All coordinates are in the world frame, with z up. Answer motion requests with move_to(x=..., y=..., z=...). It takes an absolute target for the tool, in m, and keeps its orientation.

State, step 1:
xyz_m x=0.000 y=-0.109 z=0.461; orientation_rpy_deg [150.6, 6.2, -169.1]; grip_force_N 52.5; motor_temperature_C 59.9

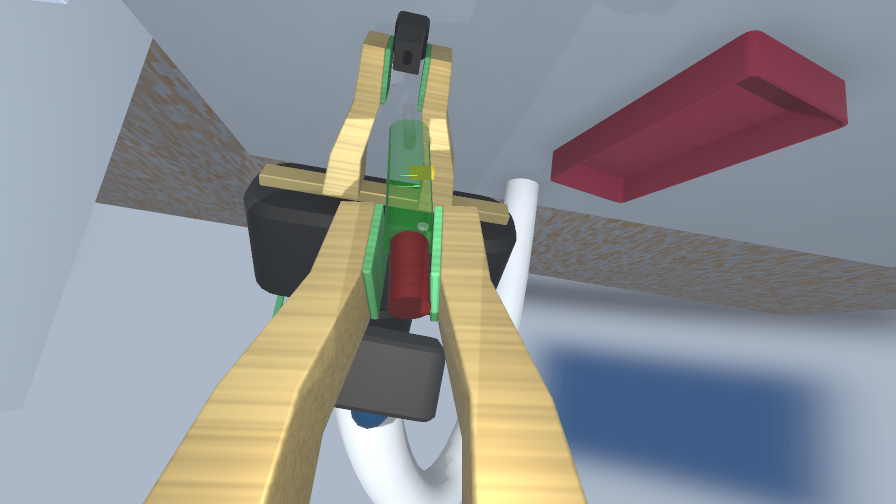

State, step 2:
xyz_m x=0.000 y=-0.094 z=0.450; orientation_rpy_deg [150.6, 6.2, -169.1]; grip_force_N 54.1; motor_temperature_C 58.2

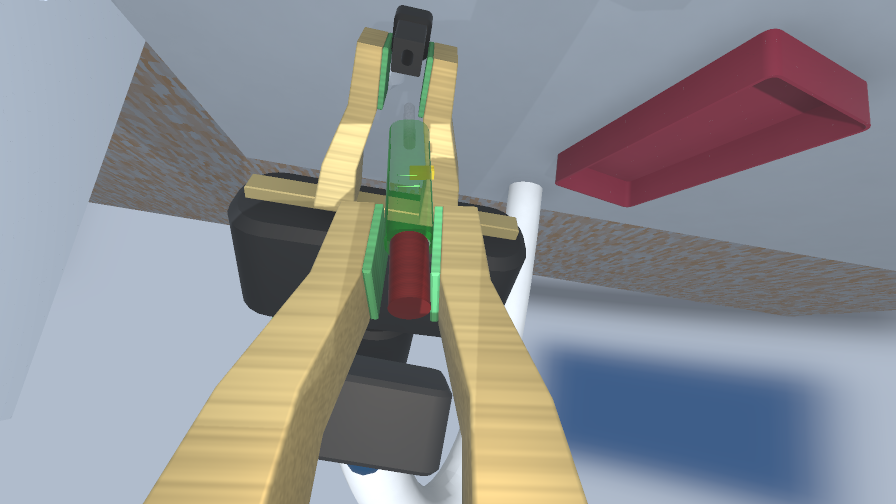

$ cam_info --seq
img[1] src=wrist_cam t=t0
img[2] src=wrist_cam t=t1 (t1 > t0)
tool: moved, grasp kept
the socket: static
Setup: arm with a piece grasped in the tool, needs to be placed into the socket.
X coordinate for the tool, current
0.000
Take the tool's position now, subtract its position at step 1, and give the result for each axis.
x=0.000 y=0.015 z=-0.011
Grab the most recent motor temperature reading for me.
58.2 C
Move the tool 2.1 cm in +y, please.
move_to(x=0.000, y=-0.073, z=0.450)
